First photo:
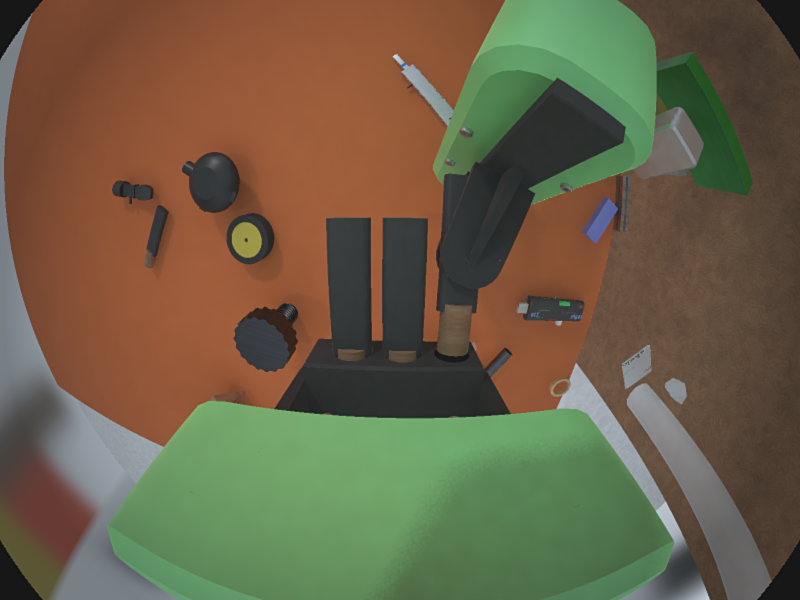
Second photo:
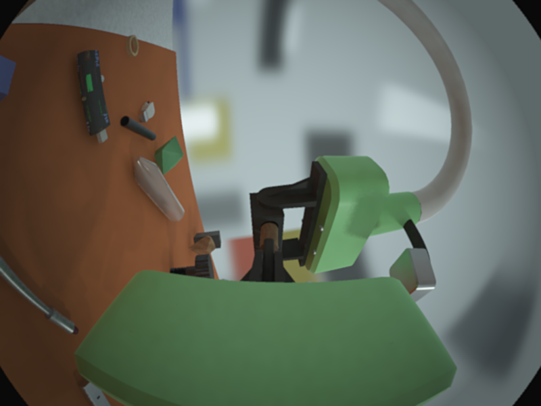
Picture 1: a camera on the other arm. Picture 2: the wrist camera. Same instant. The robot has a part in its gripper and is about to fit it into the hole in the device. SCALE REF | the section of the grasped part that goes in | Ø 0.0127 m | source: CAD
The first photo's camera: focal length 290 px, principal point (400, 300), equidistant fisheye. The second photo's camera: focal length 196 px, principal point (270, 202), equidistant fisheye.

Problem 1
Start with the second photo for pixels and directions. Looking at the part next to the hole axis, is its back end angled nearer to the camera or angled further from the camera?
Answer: Nearer

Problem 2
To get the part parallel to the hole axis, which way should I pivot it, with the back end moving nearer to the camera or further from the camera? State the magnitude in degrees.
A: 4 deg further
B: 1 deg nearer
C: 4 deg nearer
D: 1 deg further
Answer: A

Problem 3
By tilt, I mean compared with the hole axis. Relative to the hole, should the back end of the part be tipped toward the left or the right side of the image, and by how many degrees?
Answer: Toward the right side, 9 degrees

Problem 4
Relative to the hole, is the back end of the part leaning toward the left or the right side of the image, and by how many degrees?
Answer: Toward the left side, 9 degrees

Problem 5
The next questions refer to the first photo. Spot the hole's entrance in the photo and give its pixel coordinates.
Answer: (451, 353)

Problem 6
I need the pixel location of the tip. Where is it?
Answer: (452, 351)

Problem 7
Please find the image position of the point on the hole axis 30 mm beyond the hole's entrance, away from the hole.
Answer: (458, 281)

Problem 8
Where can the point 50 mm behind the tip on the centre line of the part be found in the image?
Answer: (462, 225)

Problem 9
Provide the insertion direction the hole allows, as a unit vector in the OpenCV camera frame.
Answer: [-0.02, 0.95, 0.31]

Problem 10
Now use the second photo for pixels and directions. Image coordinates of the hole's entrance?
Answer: (269, 227)

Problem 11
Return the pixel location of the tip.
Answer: (269, 228)

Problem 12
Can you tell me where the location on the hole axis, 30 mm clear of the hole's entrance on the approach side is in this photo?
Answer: (275, 260)

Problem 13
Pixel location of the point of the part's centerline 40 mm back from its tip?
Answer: (268, 274)

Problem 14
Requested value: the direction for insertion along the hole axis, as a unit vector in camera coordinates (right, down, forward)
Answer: [-0.15, -0.65, 0.75]

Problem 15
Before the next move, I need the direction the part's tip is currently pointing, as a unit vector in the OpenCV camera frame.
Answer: [0.02, -0.63, 0.78]

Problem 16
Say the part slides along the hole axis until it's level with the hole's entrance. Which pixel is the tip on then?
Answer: (269, 227)

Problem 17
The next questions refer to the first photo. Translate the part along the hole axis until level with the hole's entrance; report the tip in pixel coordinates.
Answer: (451, 353)
